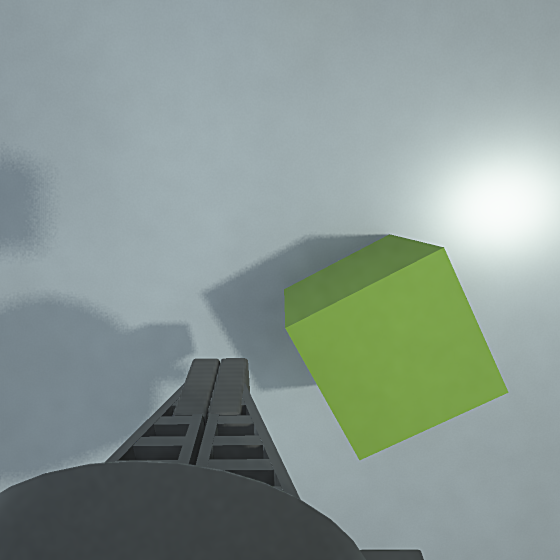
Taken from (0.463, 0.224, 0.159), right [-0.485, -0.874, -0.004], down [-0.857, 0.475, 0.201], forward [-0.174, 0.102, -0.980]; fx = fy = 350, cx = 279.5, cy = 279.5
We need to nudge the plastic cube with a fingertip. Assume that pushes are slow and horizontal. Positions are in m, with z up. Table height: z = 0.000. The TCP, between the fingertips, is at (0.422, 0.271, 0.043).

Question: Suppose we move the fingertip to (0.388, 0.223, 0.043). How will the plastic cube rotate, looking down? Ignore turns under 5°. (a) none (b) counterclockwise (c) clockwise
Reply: b

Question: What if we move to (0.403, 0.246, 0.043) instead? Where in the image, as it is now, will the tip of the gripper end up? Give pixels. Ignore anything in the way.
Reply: (308, 387)

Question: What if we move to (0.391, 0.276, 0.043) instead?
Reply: (253, 448)

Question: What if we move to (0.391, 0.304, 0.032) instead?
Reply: (195, 460)

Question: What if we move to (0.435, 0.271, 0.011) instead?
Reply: (218, 318)
